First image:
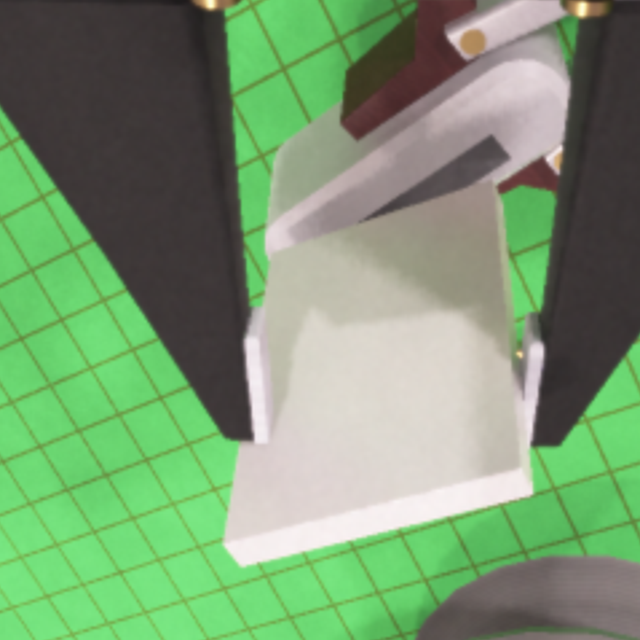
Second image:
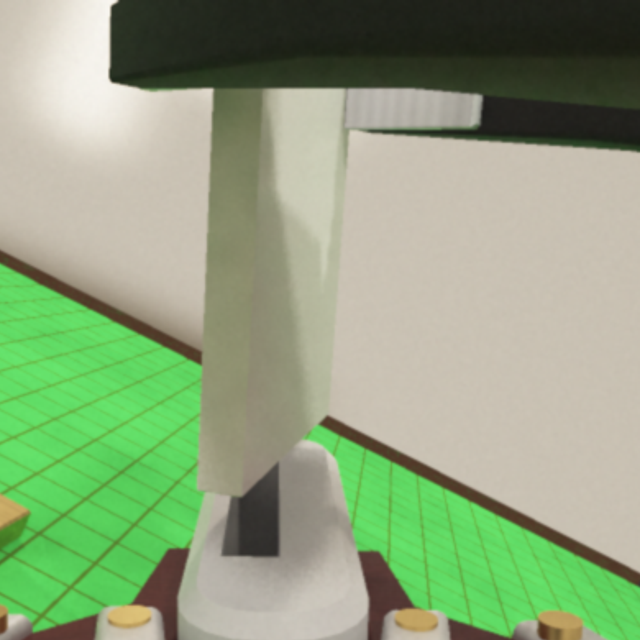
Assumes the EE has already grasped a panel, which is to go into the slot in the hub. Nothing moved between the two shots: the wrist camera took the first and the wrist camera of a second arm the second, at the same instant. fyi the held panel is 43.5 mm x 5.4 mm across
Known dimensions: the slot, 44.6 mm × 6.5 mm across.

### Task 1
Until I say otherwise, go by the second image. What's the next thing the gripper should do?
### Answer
Swing the panel's rear end 3 degrees left, pivoting on its leading end. Twist it 16 degrees counterclockwise, as seen from its rear end. Move the panel 0.0025 m left and 0.0025 m closer to the camera. Then slide it straight in.
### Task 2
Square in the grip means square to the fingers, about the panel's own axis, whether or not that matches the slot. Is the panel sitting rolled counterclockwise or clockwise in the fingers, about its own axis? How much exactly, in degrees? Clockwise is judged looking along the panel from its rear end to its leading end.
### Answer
counterclockwise, 23 degrees
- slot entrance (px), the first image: (403, 211)
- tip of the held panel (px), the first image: (384, 227)
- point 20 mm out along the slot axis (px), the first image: (405, 279)
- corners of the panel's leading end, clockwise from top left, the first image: (271, 251), (493, 178), (502, 202), (284, 273)
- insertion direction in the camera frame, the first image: [-0.01, -0.71, 0.70]
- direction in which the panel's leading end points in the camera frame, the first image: [0.01, -0.69, 0.73]
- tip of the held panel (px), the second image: (273, 446)
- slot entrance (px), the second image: (255, 490)
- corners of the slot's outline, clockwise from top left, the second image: (239, 444), (279, 445), (279, 557), (220, 556)
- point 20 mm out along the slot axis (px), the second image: (256, 345)
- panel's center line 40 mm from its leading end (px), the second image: (291, 146)
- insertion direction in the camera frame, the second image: [-0.01, 0.98, 0.21]
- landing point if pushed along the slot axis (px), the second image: (273, 484)
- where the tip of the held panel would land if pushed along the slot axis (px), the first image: (384, 210)
